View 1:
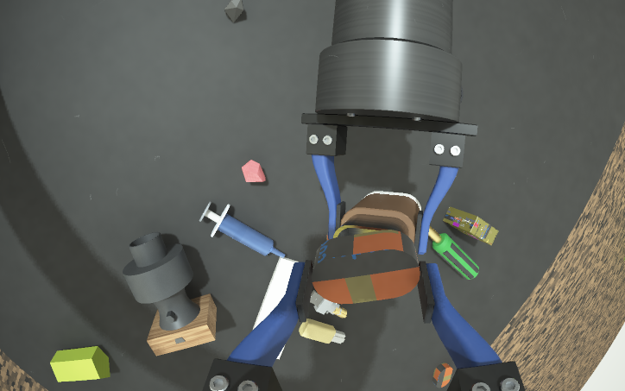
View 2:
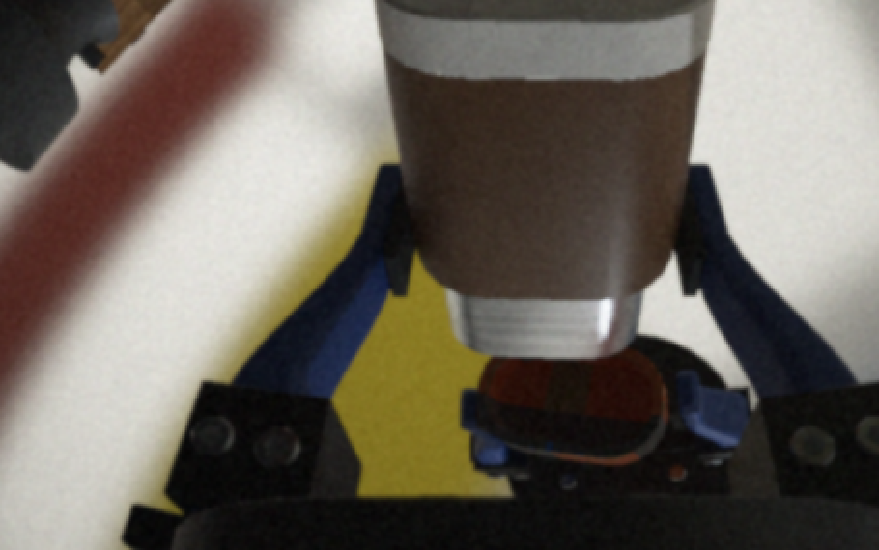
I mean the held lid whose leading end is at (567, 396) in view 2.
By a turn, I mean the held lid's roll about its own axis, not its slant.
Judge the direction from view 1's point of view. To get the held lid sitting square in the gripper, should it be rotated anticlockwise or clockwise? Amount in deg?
12° clockwise
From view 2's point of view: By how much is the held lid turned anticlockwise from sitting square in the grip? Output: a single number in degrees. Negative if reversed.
-12
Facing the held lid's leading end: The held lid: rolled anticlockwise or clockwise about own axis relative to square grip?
Clockwise
